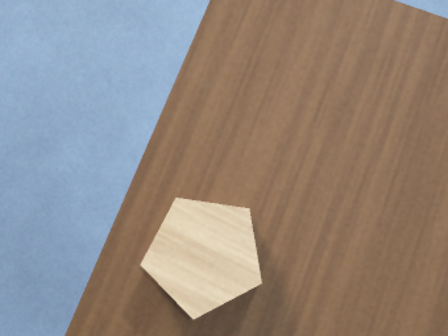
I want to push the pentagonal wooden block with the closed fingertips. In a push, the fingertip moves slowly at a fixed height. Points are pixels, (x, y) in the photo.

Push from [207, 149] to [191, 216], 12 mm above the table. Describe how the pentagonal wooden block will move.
It slides, and turns counterclockwise by about 10° (seen from above).

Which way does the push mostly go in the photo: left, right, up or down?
down
